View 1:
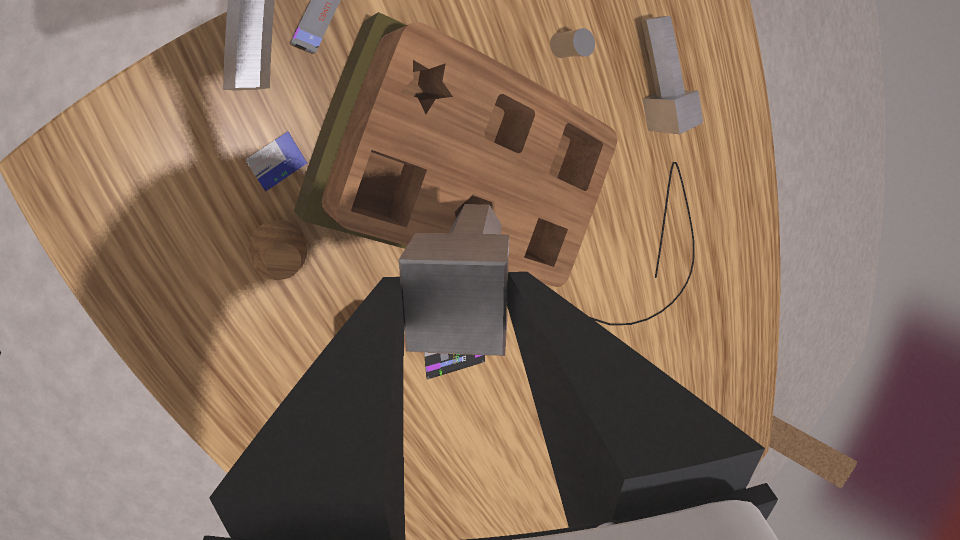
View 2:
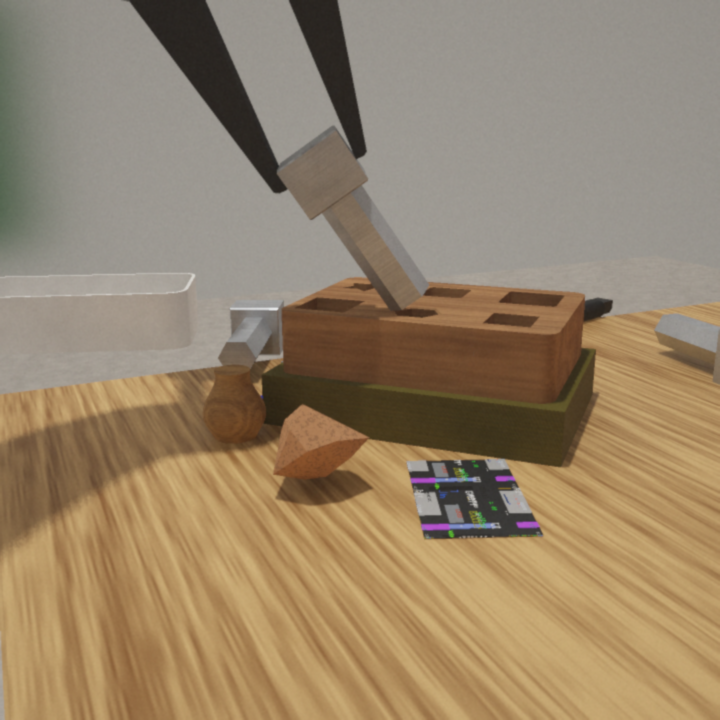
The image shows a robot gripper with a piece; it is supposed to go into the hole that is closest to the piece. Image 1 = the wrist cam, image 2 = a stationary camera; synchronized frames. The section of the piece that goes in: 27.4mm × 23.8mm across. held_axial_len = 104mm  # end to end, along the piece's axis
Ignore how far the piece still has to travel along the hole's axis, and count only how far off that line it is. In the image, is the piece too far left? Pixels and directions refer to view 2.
Yes
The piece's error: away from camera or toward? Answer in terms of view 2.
Toward the camera.
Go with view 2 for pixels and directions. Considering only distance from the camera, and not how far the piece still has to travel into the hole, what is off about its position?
It is too close to the camera
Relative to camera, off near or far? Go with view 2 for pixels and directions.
Near
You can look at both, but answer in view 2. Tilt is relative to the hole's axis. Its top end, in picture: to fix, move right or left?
right
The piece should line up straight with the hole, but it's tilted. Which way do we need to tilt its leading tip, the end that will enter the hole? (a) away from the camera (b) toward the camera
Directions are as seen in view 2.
b
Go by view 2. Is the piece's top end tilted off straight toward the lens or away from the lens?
Toward the lens, 7 degrees.
